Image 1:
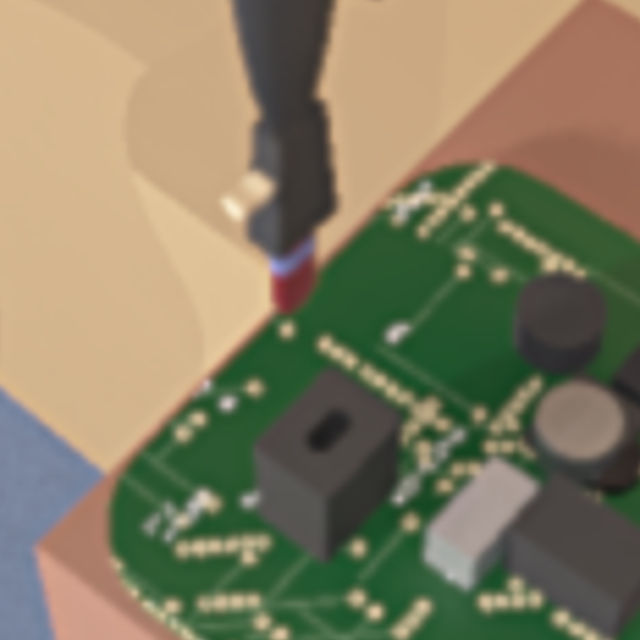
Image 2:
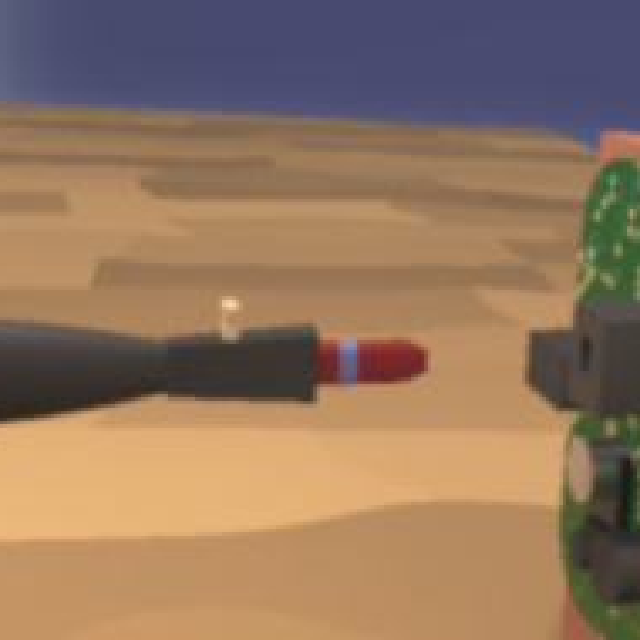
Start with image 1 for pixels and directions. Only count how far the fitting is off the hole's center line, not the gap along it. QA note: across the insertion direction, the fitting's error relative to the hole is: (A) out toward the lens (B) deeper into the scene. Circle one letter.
B
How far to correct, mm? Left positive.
-3 mm
